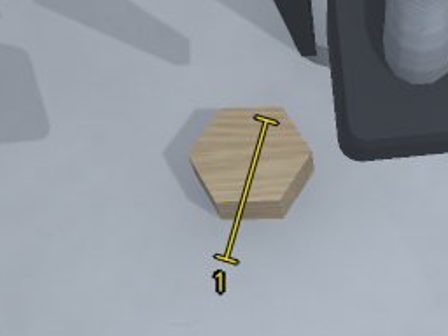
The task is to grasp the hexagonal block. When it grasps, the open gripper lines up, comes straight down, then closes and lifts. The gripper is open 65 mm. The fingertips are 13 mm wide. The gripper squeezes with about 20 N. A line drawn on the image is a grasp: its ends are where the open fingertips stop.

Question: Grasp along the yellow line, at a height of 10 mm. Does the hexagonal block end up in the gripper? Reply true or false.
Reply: false
